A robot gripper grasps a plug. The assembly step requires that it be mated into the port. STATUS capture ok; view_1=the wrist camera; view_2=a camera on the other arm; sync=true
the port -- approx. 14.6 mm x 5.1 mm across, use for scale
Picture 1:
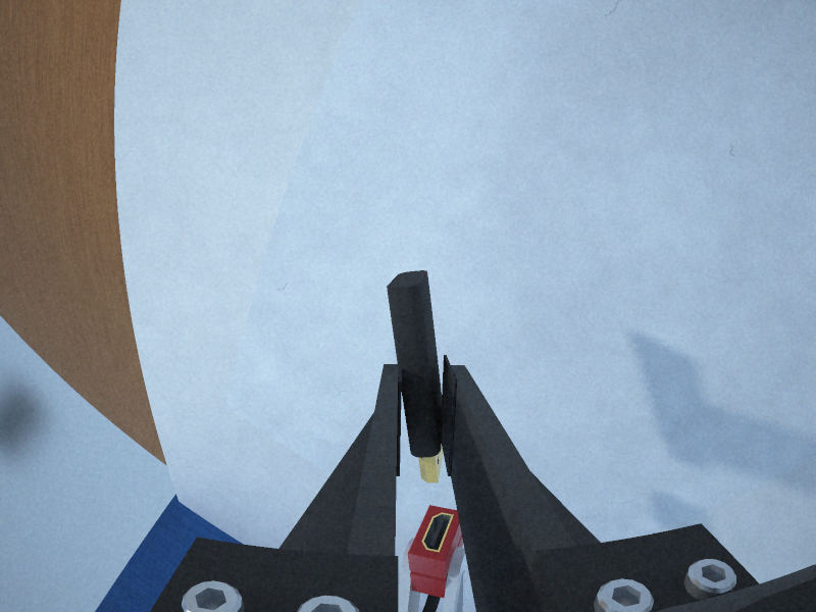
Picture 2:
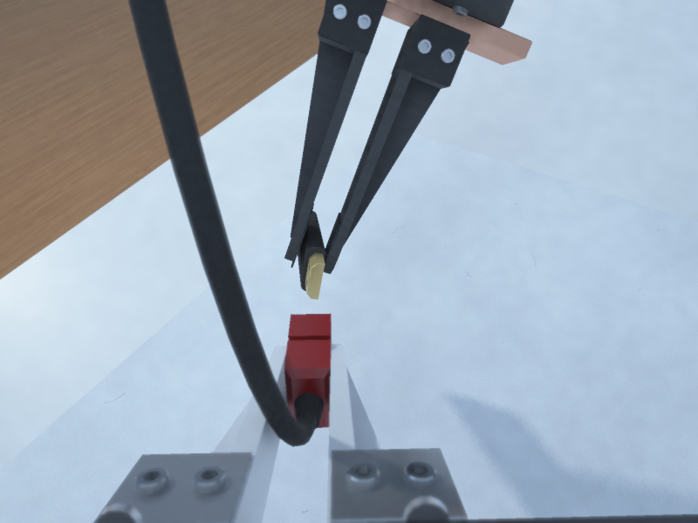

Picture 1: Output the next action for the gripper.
Tilt the plug's back end 3.9 degrees right and 7.7 degrees toward the camera, pivoting on its tip. Roll it 11.3 degrees clockwise, as seen from its back end. Move the plug 1 mm right and 2 mm away from the camera. Then slide it straight in.
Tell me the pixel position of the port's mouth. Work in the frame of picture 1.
(436, 531)
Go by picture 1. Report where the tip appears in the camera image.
(432, 467)
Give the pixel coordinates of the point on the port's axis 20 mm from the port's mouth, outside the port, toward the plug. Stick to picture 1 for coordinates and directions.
(435, 486)
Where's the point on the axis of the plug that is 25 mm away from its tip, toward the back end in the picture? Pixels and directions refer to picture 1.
(421, 382)
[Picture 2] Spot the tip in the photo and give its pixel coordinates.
(315, 281)
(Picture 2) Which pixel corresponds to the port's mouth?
(312, 341)
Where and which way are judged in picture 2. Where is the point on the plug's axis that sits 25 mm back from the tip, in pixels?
(310, 252)
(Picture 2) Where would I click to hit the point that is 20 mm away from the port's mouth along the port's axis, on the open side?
(314, 301)
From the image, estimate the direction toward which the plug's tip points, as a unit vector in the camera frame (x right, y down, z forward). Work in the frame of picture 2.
[0.13, 0.40, -0.91]
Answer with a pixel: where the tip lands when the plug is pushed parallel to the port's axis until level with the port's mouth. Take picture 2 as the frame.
(312, 336)
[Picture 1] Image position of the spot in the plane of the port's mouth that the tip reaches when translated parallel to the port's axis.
(435, 535)
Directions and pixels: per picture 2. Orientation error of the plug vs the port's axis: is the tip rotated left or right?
right
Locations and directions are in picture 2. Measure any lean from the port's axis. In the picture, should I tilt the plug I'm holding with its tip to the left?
Yes
